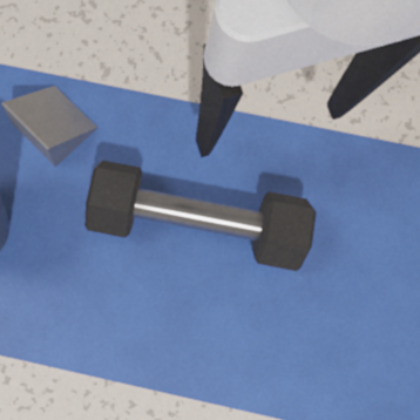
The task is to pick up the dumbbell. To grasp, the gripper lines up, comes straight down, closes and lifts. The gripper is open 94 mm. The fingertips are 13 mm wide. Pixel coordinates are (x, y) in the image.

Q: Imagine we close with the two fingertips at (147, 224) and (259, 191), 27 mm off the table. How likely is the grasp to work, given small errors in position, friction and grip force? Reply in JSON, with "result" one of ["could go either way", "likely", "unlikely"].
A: {"result": "unlikely"}
